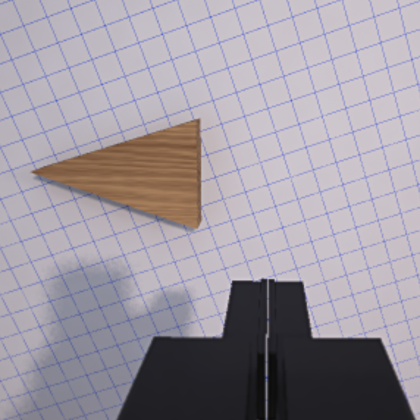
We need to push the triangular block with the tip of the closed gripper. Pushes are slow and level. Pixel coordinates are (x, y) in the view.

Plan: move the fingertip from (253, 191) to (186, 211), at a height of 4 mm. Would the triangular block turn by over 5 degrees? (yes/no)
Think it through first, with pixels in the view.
In the view, it goes mostly left.
The center of mass is at (145, 172).
The push's line passes below the center of mass.
Pushing left, below the center of mass, turns it clockwise.
Answer: yes
